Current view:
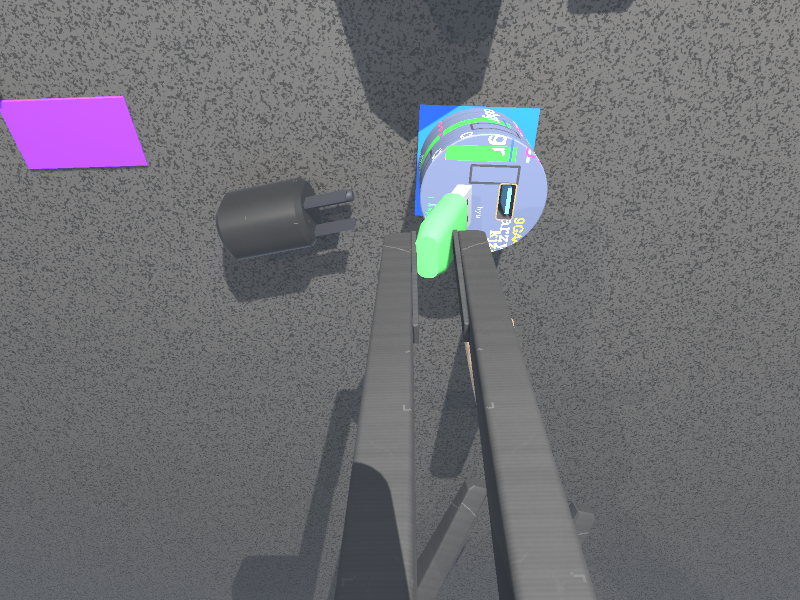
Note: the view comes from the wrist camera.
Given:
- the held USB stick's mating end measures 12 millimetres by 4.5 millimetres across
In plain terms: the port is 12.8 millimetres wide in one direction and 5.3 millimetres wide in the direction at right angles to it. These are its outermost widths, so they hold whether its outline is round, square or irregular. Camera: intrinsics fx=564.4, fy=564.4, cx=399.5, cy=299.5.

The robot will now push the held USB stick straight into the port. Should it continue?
No. Tilt the held USB stick's tail end 17 degrees right and 8 degrees farther from the camera, pivoting on its tip. Turn it 5 degrees clockwise, as seen from its tail end. Move the held USB stick 12.8 mm right and 14.2 mm farther from the camera. Then push it straight in.
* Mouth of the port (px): (506, 202)
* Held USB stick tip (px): (464, 203)
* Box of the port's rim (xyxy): [496, 184, 516, 219]
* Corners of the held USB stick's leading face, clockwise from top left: (457, 183), (472, 184), (471, 222), (457, 221)
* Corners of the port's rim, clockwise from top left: (500, 184), (516, 184), (511, 219), (496, 218)
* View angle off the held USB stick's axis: 24 degrees
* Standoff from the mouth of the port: 22.9 mm
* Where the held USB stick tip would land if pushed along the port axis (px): (458, 176)
